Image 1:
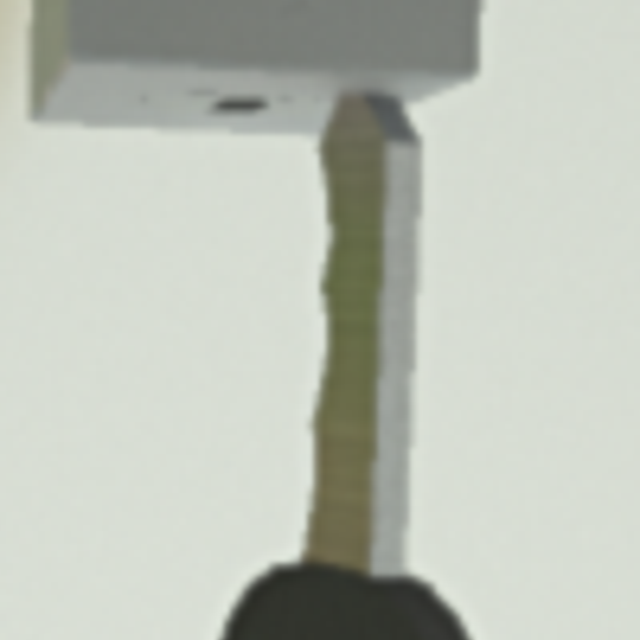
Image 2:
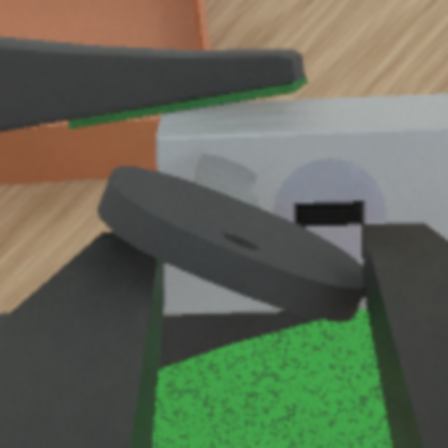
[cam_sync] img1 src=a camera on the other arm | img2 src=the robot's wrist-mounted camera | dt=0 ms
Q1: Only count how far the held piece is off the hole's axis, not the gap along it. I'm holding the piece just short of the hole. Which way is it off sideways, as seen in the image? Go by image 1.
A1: Right.

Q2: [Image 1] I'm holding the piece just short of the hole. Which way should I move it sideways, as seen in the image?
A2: Left.

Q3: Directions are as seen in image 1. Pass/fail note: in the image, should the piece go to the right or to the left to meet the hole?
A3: To the left

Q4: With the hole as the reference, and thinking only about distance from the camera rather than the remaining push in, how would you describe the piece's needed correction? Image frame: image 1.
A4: Further from the camera
